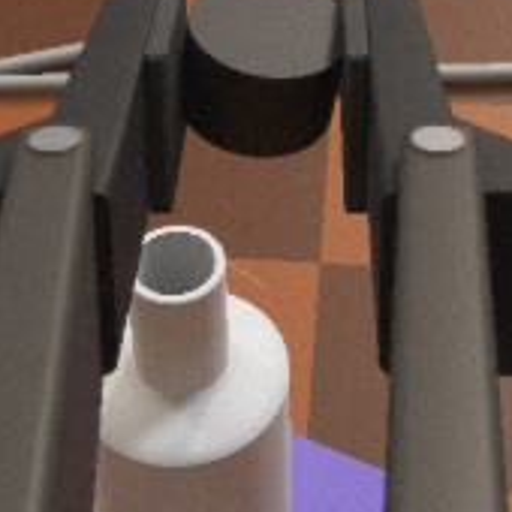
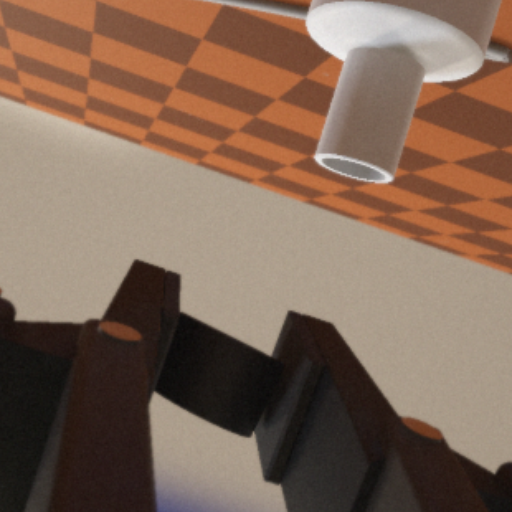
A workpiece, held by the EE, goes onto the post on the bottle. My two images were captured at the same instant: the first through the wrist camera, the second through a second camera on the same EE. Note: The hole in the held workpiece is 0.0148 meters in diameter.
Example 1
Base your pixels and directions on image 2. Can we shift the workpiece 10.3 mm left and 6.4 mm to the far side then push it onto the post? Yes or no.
No. That move goes the wrong way. Tilt the workpiece's back end 9 degrees right, pivoting on its leading end. Move the workpiece 10.3 mm right and 6.4 mm to the far side. Then push it straight on.
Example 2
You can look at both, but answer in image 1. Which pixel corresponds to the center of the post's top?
(174, 262)
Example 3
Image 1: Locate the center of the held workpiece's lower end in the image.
(254, 103)
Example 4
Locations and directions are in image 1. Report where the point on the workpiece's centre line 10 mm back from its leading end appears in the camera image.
(266, 38)
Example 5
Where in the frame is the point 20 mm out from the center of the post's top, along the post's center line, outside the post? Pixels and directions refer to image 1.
(166, 152)
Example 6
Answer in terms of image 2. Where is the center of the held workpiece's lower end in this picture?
(232, 337)
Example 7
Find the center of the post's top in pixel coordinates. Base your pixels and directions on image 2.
(353, 169)
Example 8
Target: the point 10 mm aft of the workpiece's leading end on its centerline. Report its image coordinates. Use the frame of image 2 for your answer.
(203, 395)
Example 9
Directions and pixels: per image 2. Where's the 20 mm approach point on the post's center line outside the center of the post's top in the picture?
(317, 285)
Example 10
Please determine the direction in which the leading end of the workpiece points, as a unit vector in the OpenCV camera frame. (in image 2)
[0.45, -0.89, 0.09]
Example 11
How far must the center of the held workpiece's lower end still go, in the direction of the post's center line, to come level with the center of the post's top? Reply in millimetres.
32.1 mm
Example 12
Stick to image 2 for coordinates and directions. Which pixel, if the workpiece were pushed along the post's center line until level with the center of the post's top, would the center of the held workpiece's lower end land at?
(293, 143)
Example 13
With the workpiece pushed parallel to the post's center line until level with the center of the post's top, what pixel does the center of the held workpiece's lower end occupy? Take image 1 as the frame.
(260, 288)
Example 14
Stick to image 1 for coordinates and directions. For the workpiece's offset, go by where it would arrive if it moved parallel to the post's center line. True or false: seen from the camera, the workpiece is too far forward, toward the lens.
True
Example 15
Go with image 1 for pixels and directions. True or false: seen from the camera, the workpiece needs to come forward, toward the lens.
False
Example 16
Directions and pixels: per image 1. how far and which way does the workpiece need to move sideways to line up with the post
10.9 mm left
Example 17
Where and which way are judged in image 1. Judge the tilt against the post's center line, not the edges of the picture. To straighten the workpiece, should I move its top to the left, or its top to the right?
Top to the left
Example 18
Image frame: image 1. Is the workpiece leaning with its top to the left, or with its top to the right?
Top to the right
